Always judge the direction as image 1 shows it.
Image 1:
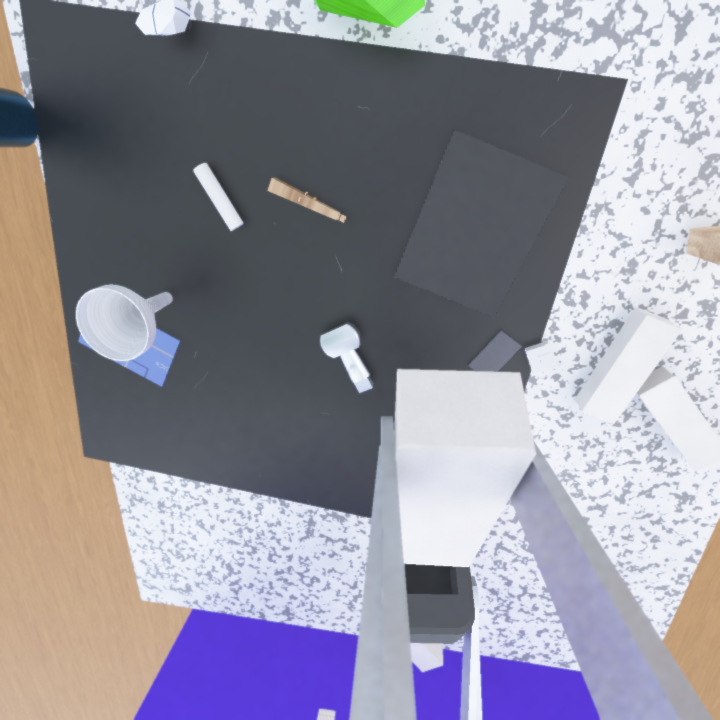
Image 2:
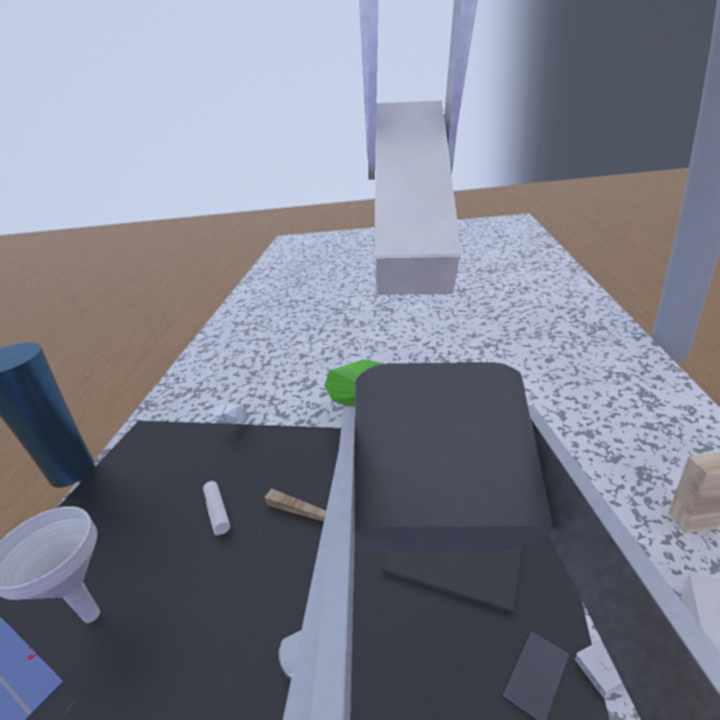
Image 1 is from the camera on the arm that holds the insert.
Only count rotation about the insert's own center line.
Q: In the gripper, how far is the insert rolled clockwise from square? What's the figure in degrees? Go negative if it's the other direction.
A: +3
